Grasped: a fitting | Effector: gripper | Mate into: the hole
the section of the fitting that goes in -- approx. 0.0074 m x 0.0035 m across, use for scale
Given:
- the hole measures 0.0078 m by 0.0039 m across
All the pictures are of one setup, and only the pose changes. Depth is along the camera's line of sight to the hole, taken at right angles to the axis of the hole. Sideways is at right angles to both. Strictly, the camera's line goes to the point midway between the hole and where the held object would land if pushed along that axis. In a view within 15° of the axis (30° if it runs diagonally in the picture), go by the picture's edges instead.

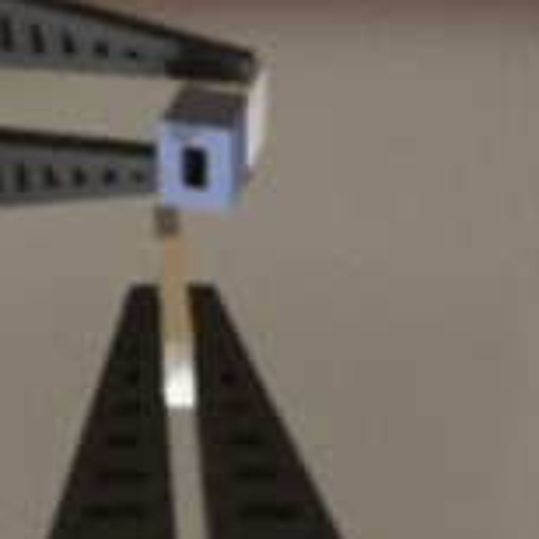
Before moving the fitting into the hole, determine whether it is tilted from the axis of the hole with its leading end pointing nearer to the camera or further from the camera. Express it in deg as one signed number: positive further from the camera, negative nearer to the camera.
9

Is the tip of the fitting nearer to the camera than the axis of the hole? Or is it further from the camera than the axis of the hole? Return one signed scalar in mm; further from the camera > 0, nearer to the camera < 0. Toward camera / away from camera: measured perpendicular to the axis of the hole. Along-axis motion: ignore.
-2

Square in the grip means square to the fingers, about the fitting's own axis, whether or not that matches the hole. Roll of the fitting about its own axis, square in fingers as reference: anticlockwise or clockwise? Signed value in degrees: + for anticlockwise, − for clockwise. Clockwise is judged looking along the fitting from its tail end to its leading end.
2

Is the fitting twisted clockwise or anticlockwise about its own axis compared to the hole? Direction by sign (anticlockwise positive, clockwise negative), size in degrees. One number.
-1

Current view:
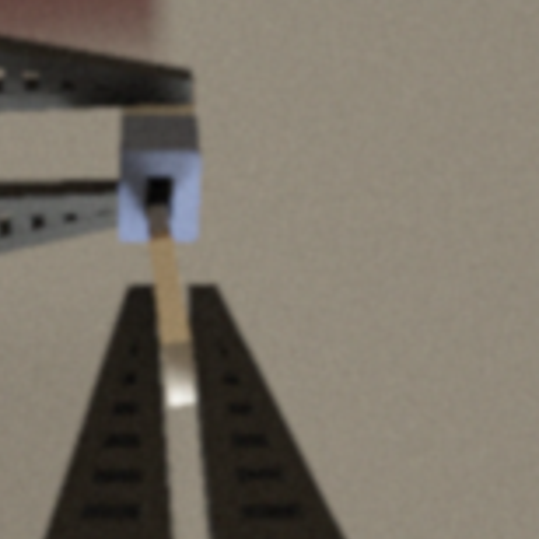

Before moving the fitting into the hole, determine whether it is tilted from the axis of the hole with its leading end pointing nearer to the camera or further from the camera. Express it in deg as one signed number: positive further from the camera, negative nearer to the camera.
0

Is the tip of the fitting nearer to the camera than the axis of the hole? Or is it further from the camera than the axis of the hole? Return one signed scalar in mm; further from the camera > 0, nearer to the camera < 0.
2

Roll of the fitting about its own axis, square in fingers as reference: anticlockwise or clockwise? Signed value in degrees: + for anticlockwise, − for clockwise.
8

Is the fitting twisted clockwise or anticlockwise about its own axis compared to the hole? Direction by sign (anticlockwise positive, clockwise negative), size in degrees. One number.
8

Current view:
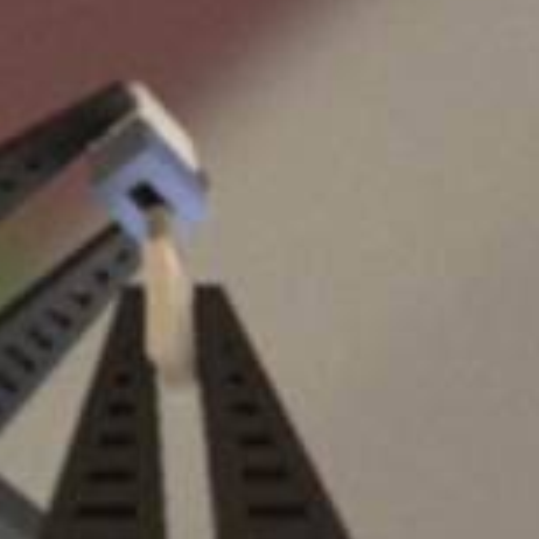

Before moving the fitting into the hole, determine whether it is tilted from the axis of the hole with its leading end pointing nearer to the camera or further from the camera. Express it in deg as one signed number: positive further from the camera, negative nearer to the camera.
-2

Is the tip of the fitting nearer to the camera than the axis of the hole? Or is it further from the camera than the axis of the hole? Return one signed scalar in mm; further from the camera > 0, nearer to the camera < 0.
-3

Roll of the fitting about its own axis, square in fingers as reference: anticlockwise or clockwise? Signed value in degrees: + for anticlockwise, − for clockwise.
24

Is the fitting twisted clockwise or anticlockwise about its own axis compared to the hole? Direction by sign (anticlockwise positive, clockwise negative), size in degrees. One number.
-15

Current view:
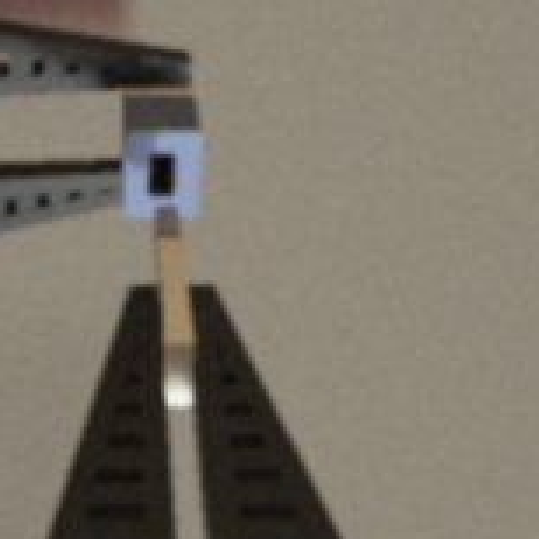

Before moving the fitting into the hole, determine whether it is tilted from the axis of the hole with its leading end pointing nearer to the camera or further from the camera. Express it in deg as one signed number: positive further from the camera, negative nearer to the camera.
0

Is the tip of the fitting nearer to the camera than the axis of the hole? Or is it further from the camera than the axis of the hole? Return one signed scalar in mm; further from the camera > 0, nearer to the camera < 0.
0

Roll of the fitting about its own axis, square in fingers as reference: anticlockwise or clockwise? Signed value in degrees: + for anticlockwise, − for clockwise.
0

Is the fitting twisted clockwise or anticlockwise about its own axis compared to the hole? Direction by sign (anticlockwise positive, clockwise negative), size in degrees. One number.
0

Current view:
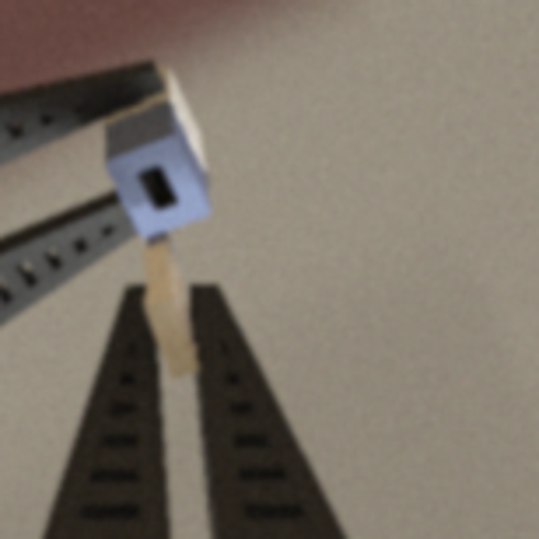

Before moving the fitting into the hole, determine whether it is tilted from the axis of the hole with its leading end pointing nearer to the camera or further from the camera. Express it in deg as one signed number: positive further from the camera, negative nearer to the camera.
17

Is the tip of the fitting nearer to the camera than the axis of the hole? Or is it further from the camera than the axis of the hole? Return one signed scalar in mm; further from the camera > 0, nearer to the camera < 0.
3

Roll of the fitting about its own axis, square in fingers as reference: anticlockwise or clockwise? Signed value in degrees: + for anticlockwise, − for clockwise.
20

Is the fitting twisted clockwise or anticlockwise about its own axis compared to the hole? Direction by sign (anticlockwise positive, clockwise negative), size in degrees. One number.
-4

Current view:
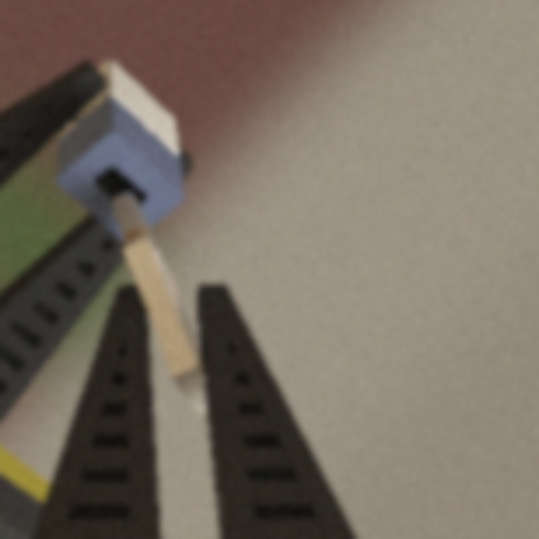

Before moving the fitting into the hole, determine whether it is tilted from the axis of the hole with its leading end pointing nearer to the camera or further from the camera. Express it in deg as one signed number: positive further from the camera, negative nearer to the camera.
-15

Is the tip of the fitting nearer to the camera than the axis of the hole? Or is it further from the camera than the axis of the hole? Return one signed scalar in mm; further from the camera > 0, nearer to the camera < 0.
1

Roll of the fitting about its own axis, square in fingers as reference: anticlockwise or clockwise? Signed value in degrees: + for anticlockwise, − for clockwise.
24

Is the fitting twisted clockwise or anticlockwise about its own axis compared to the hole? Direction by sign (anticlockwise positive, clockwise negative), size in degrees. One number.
-18

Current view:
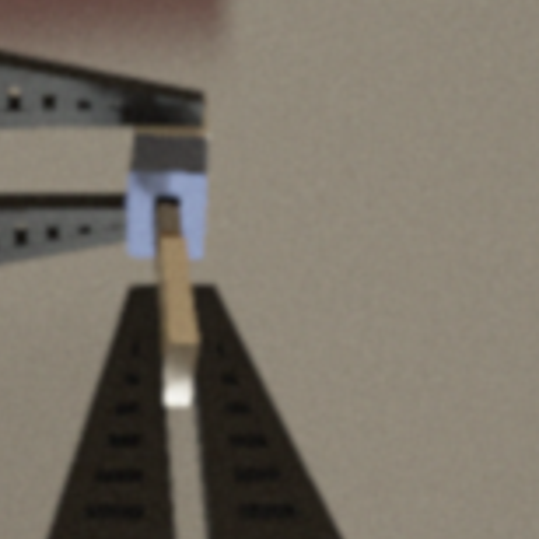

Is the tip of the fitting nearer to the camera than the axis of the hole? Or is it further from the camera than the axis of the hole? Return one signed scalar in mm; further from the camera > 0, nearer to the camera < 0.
-4

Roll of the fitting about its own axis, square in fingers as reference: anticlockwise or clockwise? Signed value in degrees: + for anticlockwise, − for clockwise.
-5

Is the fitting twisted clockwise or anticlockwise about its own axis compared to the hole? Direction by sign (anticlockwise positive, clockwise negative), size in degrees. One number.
-5

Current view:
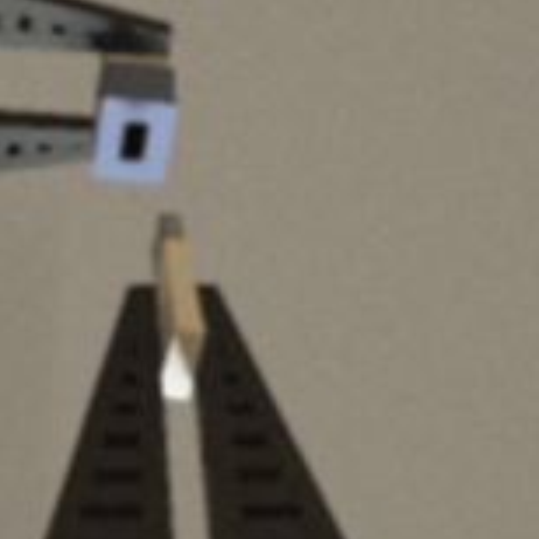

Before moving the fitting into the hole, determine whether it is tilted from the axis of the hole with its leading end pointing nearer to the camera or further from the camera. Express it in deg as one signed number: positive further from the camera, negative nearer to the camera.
10

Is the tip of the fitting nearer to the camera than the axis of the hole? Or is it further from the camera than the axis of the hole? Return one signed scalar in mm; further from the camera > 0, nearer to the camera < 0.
0

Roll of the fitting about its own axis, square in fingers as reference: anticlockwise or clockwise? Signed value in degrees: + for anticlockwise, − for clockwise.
-10

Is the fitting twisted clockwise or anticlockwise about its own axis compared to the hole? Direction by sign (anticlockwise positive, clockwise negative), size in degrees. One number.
-3
